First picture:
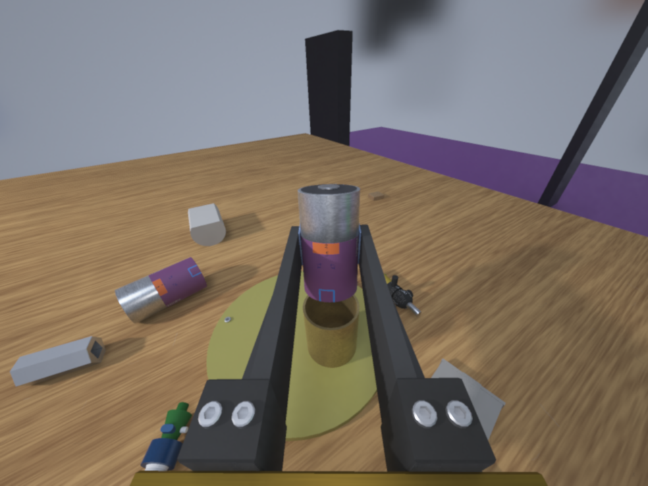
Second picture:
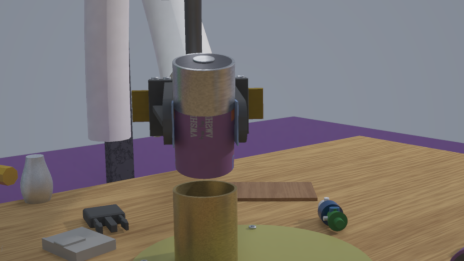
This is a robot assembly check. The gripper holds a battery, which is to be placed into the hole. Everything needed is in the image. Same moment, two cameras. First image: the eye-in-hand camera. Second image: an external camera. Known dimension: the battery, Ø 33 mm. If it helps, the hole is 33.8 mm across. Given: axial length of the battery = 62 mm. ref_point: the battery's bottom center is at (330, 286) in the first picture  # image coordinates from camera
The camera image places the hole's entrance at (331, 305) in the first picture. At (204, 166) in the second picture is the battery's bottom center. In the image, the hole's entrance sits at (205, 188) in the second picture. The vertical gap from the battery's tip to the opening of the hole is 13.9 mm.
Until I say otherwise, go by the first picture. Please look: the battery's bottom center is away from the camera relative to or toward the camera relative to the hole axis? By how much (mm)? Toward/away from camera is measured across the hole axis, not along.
away, 3.1 mm

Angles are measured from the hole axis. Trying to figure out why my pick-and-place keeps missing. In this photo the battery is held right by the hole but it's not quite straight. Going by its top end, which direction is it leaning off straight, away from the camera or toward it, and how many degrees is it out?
Away from the camera, 12.7°
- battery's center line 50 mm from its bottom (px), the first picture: (329, 208)
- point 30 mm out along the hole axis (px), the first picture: (330, 270)
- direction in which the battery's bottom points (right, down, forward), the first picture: [0.03, 0.92, 0.38]
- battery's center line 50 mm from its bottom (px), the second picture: (203, 81)
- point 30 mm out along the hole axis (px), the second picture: (204, 136)
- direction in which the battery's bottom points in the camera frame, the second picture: [-0.01, 0.92, 0.38]
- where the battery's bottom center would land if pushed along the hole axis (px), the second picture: (205, 189)
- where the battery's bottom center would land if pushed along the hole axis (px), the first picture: (331, 301)

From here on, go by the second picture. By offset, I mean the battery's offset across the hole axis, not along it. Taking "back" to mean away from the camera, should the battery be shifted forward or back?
back
